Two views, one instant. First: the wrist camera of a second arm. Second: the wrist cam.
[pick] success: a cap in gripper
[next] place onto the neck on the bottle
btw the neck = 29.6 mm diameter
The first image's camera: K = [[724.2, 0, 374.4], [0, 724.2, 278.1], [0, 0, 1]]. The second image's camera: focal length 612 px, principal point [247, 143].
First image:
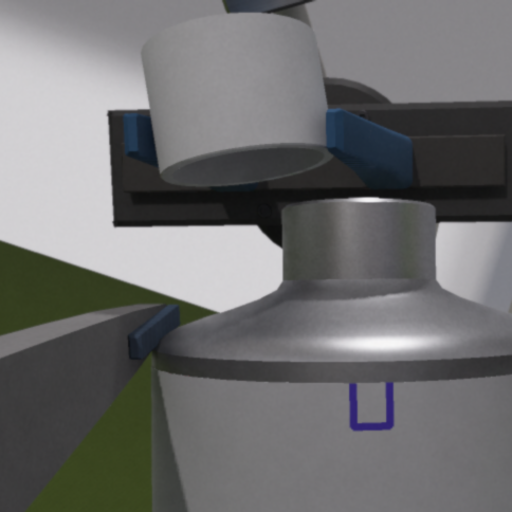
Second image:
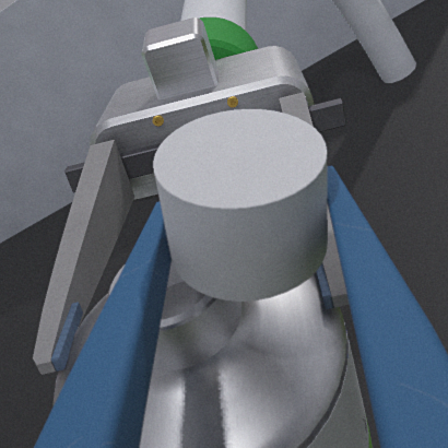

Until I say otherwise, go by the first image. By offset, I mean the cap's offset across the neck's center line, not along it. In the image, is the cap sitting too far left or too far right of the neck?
Left

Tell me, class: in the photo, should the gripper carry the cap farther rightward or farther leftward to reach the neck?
It should carry it farther rightward.

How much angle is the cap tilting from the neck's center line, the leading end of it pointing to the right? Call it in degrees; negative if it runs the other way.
9

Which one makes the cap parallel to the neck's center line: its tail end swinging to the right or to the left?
right

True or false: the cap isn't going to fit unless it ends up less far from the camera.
True

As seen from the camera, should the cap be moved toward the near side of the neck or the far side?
near

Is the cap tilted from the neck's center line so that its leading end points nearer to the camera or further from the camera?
nearer

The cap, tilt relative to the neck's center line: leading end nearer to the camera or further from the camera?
nearer
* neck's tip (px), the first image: [359, 207]
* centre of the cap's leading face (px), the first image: [249, 167]
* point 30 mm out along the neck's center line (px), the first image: [357, 53]
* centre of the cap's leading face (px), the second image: [249, 242]
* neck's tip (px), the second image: [166, 279]
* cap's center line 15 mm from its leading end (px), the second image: [243, 188]
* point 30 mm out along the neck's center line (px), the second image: [123, 180]
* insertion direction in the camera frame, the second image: [0.23, 0.81, 0.53]
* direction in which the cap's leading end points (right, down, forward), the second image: [0.08, 0.83, 0.55]
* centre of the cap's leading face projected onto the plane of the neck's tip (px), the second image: [257, 270]
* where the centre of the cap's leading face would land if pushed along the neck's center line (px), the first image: [249, 210]

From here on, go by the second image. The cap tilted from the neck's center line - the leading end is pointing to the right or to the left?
left

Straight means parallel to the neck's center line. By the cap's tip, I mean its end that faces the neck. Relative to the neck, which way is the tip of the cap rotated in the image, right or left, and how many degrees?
Left, 9 degrees
